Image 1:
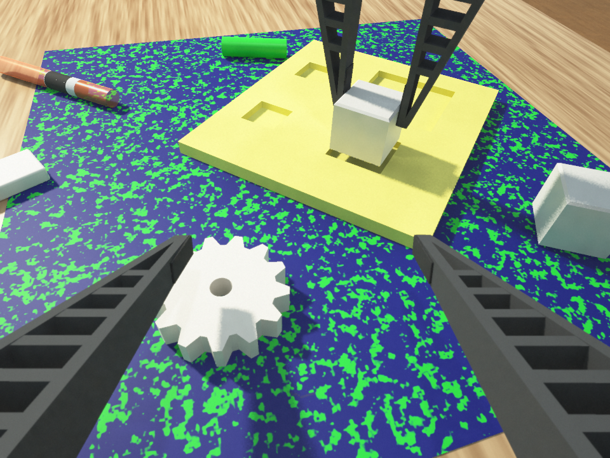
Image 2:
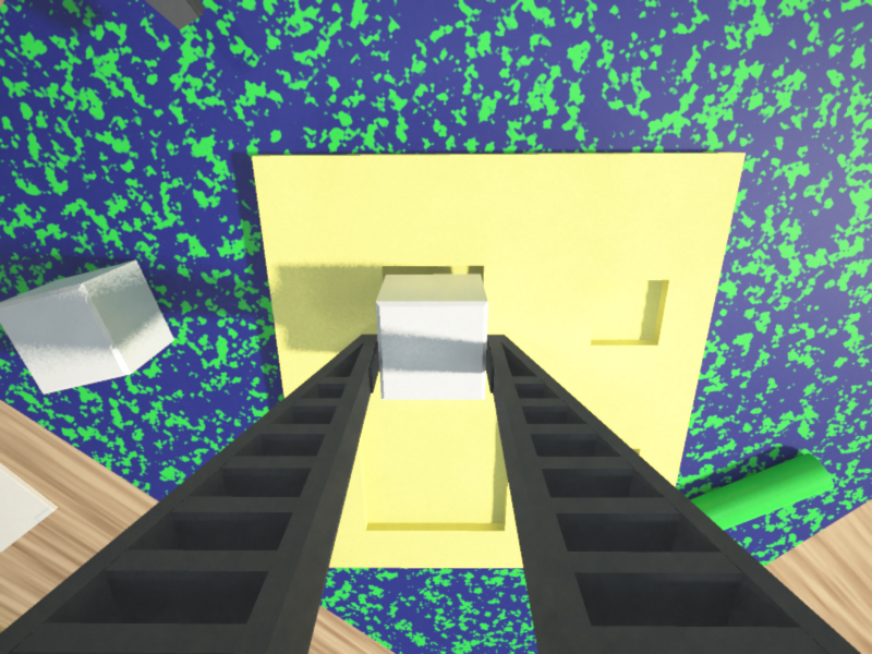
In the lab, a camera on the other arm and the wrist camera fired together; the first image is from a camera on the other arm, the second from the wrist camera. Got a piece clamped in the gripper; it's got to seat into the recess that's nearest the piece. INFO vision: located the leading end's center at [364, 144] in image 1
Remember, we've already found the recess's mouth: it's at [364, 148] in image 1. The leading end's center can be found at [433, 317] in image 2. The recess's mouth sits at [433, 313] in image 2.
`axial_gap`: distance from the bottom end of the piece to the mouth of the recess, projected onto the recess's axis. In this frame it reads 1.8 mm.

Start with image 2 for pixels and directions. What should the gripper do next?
It's lined up and straight, so push it straight in.
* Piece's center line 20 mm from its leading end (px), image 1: [371, 107]
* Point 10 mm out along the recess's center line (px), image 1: [367, 130]
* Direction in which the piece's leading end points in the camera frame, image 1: [-0.04, 0.68, 0.74]
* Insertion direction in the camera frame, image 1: [-0.04, 0.68, 0.74]
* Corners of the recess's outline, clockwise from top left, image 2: [381, 265], [484, 265], [481, 358], [386, 358]
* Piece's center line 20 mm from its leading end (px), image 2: [432, 345]
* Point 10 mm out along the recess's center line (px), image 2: [432, 326]
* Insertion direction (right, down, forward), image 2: [0.01, -0.37, 0.93]
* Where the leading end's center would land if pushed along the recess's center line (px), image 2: [433, 315]
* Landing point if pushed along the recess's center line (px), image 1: [364, 147]
